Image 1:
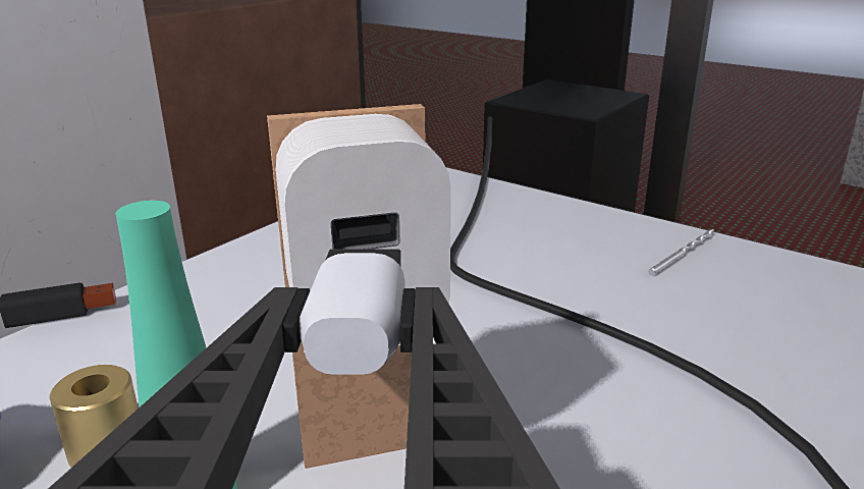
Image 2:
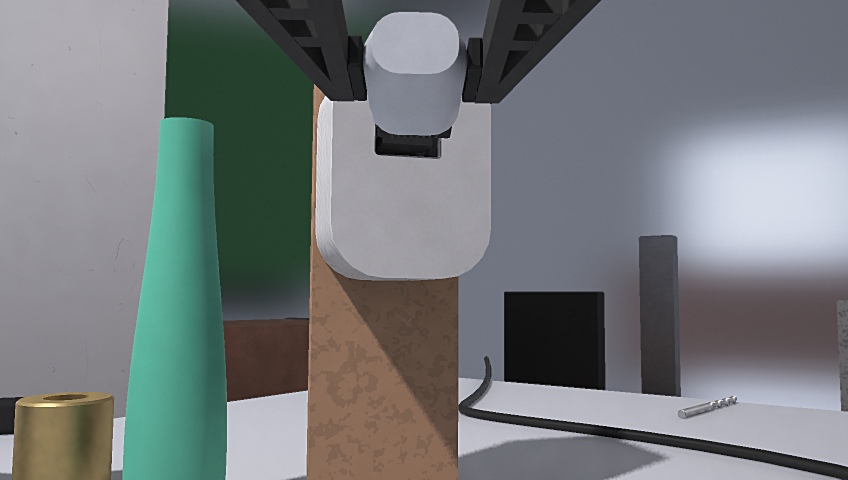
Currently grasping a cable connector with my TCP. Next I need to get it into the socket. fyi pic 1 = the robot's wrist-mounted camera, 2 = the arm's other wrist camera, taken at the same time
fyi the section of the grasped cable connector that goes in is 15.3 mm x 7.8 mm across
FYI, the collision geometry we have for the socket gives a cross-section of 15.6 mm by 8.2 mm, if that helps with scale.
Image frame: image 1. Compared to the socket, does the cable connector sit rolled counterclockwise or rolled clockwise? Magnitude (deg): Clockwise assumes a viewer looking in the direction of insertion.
1° clockwise

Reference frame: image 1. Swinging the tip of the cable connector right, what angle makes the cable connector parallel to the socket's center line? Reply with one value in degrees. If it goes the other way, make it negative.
-13

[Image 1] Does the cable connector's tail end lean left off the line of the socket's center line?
yes

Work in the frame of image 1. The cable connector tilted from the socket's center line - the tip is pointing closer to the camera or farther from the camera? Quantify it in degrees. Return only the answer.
11° farther

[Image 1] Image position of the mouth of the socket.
(366, 232)

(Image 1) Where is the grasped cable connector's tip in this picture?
(365, 265)

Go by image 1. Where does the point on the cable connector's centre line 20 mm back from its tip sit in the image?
(356, 305)

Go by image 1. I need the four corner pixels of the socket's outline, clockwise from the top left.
(331, 220), (397, 213), (398, 244), (334, 252)

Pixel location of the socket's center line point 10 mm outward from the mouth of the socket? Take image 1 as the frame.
(374, 250)

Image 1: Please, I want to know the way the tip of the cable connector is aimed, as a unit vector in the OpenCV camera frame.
[0.00, -0.34, 0.94]

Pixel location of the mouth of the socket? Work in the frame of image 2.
(408, 138)

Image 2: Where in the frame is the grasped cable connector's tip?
(414, 120)

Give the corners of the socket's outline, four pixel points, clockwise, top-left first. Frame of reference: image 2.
(376, 118), (440, 124), (440, 157), (375, 153)

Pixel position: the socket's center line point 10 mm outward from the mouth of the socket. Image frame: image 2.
(420, 128)

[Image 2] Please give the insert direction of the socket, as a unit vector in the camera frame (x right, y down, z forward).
[-0.29, 0.07, 0.95]

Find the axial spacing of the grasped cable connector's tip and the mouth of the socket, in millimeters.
16.8

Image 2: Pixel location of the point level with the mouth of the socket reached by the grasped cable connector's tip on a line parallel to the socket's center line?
(394, 137)

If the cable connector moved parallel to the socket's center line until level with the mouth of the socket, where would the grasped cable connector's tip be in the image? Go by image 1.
(351, 234)

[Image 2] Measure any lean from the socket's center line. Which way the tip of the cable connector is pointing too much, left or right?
It points too much to the right.
